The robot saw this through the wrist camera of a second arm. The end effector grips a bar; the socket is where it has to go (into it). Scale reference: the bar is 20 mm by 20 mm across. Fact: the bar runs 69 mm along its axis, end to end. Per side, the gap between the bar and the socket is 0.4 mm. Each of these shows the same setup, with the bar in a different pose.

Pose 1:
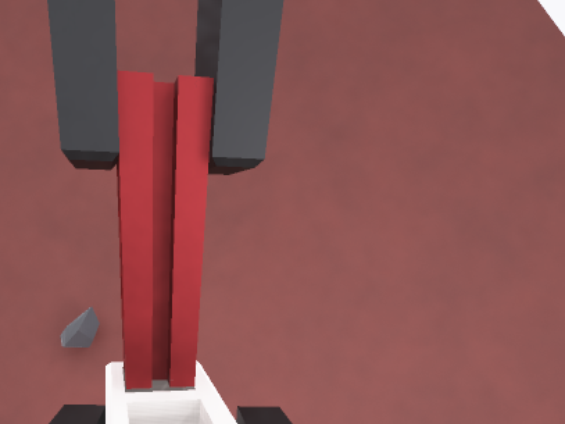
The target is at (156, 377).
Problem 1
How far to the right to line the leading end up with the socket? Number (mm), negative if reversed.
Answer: 0
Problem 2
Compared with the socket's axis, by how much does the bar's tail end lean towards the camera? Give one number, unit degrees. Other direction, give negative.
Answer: 0
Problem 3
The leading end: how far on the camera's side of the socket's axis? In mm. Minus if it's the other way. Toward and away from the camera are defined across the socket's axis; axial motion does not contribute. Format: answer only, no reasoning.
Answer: 0
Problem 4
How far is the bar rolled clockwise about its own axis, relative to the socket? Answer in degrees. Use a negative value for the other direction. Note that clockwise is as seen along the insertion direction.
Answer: 0

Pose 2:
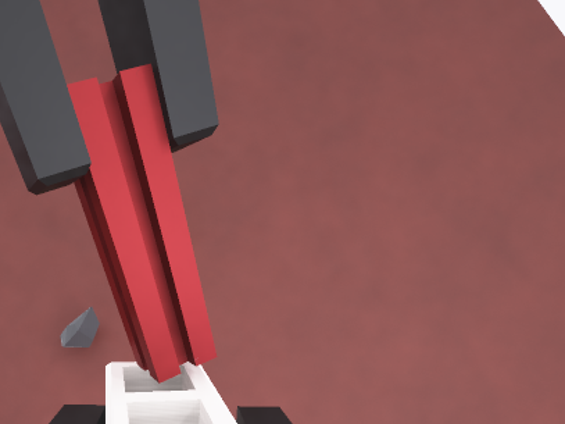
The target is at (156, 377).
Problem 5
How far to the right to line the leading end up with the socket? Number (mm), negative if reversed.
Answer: -6
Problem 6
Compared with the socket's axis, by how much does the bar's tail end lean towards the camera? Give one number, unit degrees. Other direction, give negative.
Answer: 4
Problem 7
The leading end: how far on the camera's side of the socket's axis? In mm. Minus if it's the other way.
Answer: -5
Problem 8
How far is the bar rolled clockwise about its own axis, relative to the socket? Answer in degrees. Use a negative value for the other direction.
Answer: -15

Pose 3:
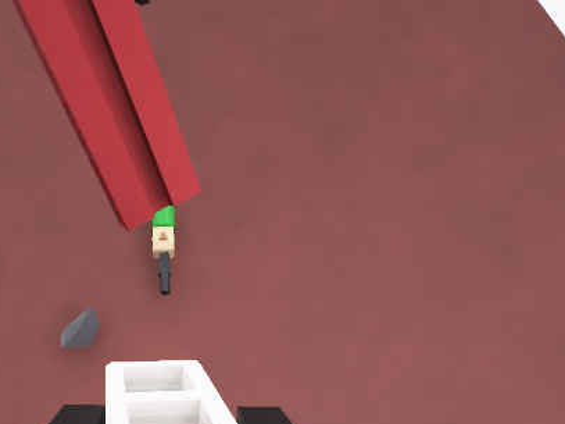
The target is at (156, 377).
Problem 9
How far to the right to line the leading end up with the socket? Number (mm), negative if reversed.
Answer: 0
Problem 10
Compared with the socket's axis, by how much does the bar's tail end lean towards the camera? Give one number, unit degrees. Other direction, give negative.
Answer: 8
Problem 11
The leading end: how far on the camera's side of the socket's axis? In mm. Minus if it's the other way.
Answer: -5
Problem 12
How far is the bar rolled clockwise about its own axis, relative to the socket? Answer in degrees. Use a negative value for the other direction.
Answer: -3

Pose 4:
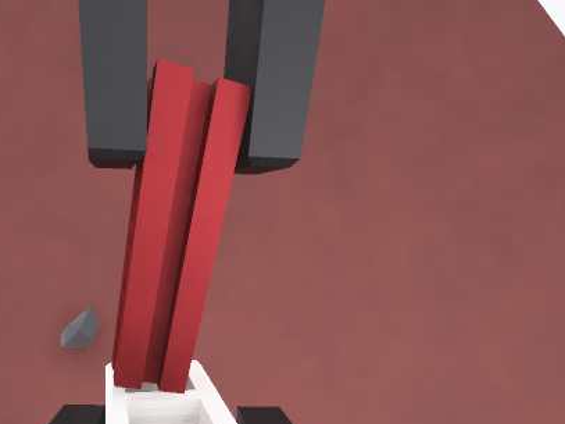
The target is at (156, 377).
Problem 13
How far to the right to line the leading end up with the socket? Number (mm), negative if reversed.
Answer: 3
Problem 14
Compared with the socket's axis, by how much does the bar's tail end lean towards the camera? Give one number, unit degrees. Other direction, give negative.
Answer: -1
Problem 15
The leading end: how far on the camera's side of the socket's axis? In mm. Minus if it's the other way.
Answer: 4
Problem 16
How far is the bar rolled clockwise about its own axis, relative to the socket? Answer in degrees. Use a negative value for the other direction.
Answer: -1

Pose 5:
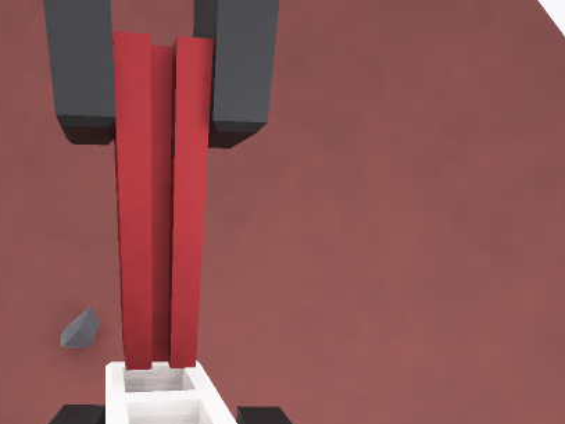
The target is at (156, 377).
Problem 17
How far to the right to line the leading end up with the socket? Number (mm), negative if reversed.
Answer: 0
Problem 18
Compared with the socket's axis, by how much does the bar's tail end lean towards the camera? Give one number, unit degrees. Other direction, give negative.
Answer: 0
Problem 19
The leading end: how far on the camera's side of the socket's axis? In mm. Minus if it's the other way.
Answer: 0
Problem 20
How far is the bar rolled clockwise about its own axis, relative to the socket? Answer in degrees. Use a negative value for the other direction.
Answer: 0

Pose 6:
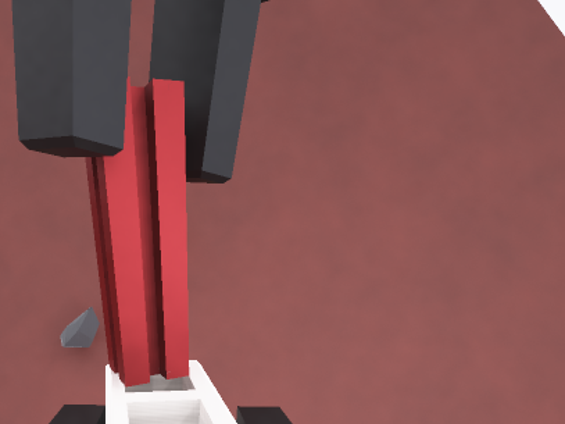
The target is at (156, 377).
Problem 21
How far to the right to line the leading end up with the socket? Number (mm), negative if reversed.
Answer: 3
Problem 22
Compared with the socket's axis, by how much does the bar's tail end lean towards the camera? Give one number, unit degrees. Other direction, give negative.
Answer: -2
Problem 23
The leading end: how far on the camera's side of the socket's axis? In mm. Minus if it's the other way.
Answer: -2
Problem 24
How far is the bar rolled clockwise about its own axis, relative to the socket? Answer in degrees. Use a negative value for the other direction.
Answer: -13

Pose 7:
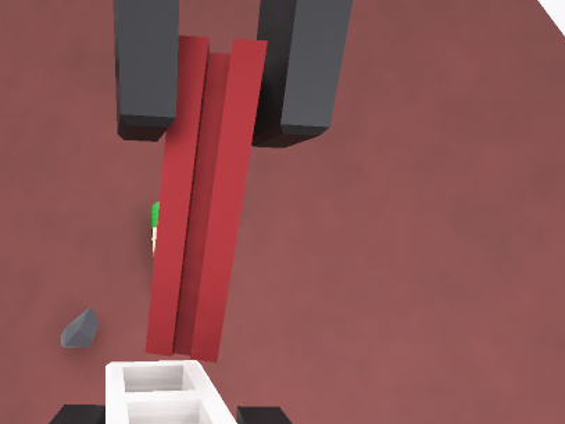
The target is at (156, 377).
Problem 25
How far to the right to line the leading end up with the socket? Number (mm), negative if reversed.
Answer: -8
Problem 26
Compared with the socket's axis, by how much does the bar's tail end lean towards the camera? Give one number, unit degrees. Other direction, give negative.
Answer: -9
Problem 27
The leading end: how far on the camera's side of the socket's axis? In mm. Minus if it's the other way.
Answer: 1
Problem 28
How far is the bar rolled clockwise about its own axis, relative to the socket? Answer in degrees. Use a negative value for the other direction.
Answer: 17

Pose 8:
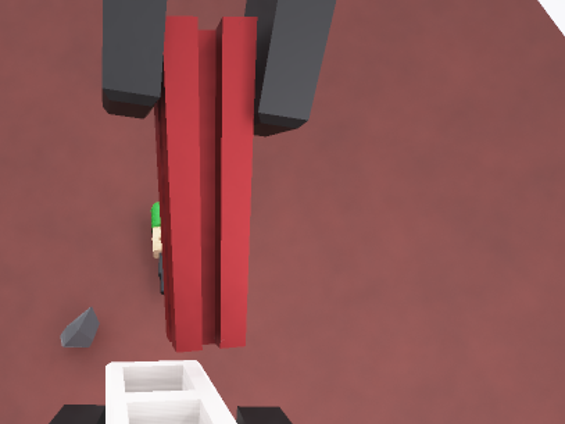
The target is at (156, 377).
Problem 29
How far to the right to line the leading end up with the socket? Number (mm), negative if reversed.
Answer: -14
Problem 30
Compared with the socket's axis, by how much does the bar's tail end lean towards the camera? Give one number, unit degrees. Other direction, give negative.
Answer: -3
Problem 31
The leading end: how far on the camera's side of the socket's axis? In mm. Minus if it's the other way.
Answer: -3
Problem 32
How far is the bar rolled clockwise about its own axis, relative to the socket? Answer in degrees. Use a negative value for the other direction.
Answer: 0
